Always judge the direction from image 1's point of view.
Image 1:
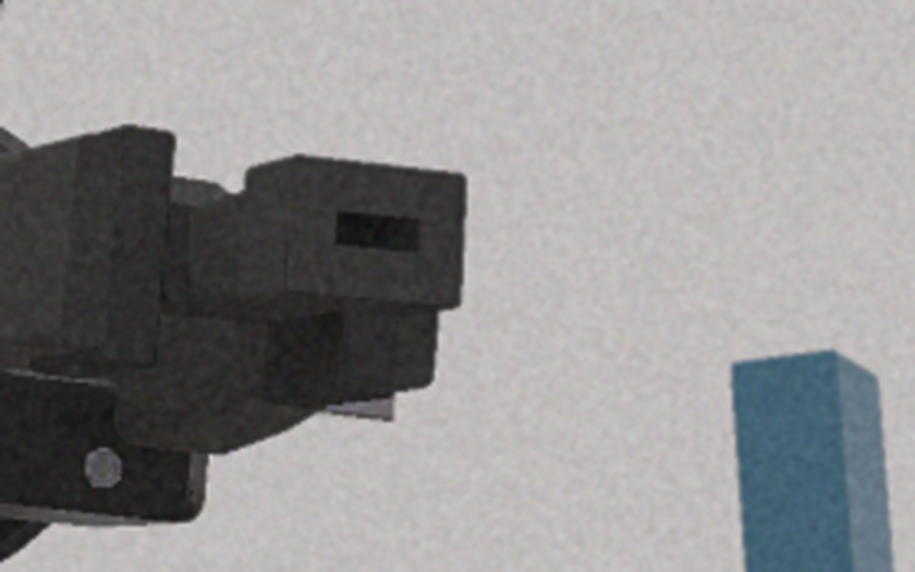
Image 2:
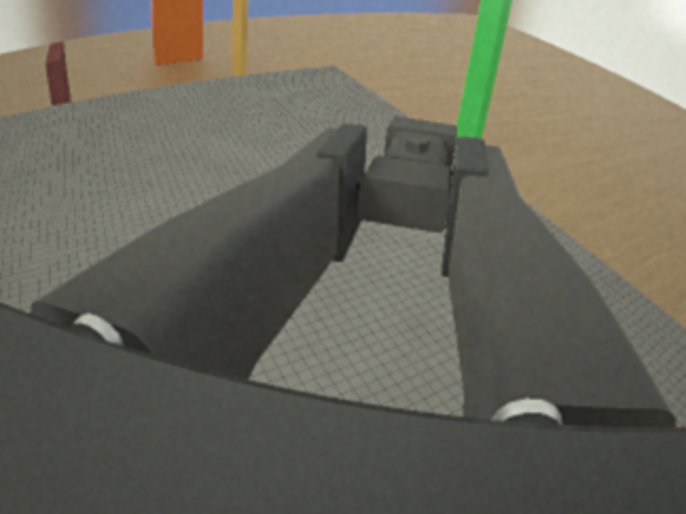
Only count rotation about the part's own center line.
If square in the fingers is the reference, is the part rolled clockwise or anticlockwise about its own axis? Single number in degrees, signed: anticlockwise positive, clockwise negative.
2

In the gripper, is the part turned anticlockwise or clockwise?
Anticlockwise
